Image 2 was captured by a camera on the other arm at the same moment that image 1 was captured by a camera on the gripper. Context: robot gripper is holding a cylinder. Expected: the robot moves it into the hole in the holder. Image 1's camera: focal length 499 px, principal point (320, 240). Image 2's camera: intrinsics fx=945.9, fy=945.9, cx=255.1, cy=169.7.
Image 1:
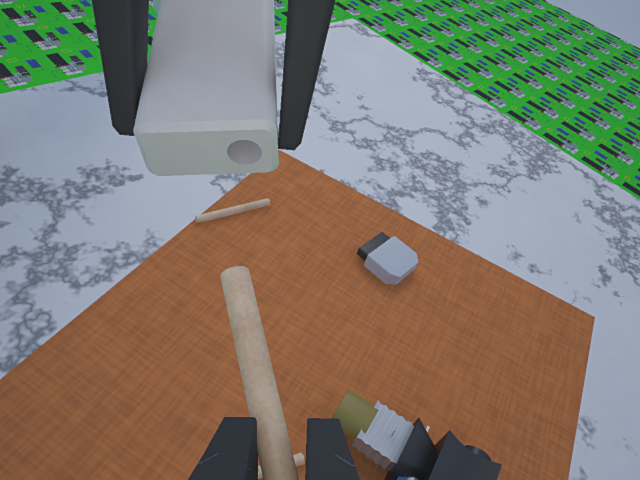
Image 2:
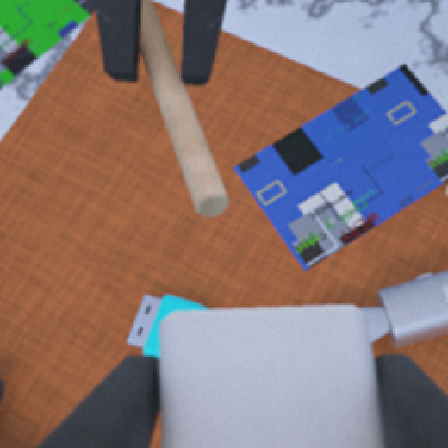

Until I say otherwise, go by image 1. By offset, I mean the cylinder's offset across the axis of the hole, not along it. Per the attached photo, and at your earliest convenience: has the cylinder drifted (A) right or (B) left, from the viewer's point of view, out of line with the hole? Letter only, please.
B

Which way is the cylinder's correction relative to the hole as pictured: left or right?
Right

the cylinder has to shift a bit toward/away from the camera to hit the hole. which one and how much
toward, 8.3 mm

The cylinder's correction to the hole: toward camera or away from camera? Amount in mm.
Toward camera, 8.3 mm.

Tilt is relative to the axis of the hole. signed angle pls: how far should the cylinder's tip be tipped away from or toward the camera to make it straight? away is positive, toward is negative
+9°

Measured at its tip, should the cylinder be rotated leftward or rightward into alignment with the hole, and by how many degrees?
Rightward, 13°

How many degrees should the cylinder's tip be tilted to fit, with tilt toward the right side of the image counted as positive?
13°
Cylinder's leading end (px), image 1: (234, 271)
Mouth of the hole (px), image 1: (244, 152)
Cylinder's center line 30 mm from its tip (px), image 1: (267, 416)
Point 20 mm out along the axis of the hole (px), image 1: (242, 222)
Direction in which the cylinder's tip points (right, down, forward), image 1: [-0.27, -0.88, 0.39]
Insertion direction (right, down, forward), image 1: [-0.07, -0.81, 0.58]
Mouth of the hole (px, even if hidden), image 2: (208, 328)
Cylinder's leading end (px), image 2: (213, 206)
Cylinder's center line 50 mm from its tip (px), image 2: (149, 35)
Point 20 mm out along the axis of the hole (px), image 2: (202, 216)
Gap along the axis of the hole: 26.6 mm
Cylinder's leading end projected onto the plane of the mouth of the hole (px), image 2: (222, 348)
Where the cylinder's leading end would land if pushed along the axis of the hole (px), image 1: (237, 177)

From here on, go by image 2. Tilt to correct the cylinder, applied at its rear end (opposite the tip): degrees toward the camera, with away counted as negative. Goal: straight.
10°

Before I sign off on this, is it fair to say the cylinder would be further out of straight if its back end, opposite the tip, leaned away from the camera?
Yes
